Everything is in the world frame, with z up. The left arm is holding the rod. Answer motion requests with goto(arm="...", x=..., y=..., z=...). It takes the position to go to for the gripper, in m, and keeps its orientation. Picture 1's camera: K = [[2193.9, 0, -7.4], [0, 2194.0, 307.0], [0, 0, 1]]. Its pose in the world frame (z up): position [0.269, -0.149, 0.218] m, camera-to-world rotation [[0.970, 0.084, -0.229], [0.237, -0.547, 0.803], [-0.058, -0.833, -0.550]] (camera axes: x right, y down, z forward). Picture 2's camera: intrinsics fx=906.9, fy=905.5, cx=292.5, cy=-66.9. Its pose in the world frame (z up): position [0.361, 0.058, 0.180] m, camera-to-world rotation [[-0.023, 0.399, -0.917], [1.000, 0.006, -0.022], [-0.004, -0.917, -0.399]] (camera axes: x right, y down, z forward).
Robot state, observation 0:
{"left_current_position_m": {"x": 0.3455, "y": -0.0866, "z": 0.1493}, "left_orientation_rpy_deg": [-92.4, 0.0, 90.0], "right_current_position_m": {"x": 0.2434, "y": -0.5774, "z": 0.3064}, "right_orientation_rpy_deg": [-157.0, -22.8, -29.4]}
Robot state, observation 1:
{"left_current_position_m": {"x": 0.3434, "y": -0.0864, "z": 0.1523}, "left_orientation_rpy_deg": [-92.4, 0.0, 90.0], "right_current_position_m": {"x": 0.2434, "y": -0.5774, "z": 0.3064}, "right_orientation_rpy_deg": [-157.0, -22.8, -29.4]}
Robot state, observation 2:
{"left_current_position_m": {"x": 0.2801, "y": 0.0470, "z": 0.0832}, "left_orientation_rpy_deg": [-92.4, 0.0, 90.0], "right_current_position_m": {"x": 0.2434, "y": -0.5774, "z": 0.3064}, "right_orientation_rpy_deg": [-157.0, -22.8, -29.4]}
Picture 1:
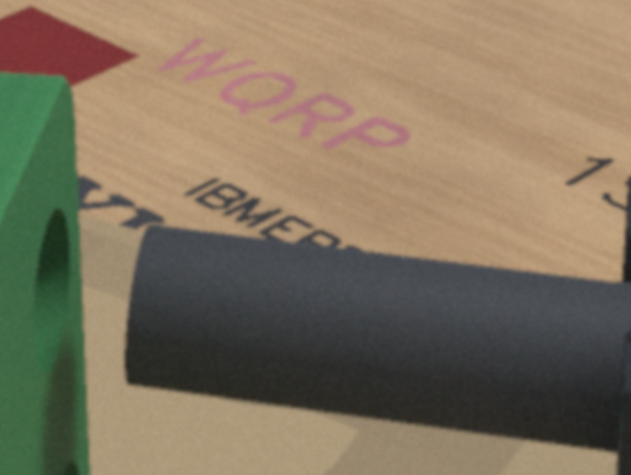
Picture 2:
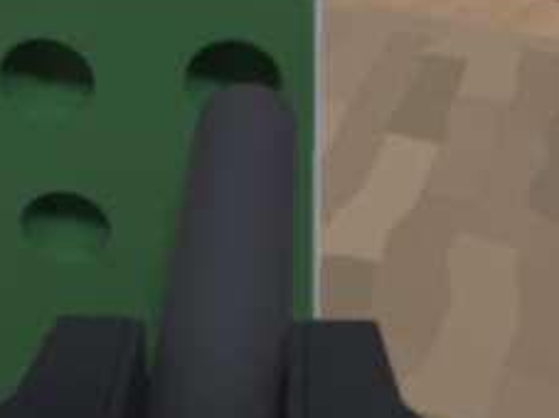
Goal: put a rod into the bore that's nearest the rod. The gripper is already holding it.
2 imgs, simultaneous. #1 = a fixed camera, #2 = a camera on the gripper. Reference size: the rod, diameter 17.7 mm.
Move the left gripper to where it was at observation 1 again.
goto(arm="left", x=0.3434, y=-0.0864, z=0.1523)
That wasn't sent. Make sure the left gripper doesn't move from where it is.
goto(arm="left", x=0.2801, y=0.0470, z=0.0832)
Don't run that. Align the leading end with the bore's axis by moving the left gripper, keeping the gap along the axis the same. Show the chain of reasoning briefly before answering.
Now at {"x": 0.2801, "y": 0.0470, "z": 0.0832}
Move by {"x": 0.0000, "y": -0.0031, "z": 0.0029}
x: 0.2801 + 0.0000 = 0.2801
y: 0.0470 - 0.0031 = 0.0439
z: 0.0832 + 0.0029 = 0.0861
So: goto(arm="left", x=0.2801, y=0.0439, z=0.0861)
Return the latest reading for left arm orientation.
[-92.4, 0.0, 90.0]
